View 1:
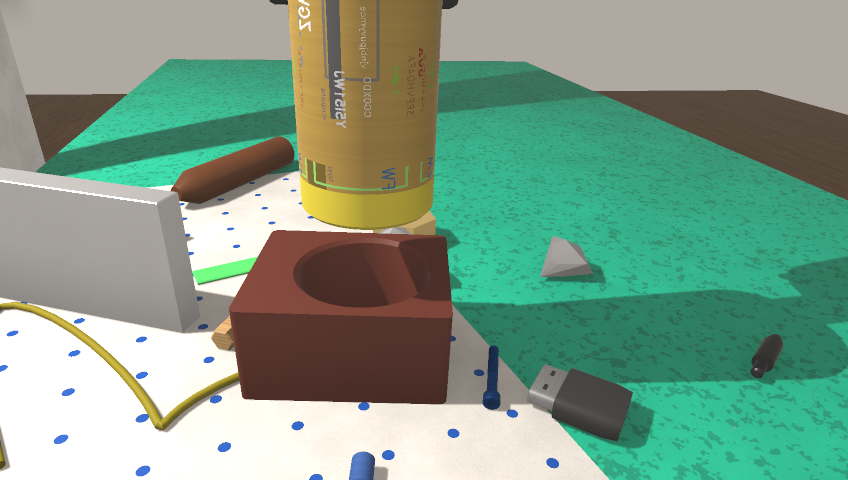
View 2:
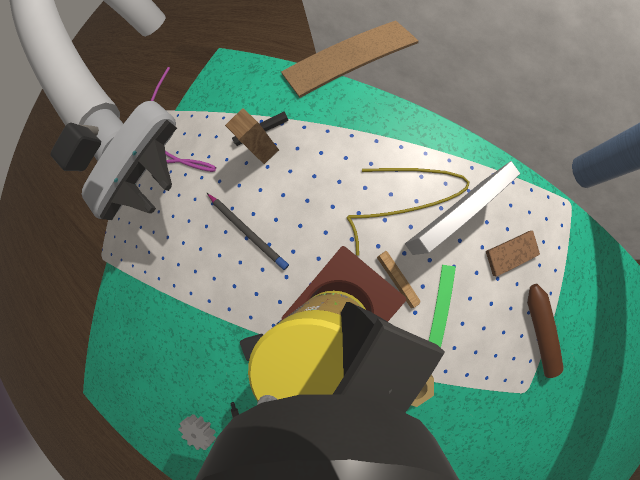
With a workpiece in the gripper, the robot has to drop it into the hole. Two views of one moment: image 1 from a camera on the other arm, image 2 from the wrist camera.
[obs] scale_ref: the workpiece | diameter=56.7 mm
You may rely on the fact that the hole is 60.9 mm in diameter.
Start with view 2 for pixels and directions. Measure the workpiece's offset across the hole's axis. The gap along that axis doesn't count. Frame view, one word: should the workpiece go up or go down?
up

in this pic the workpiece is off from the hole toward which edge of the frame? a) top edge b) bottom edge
b
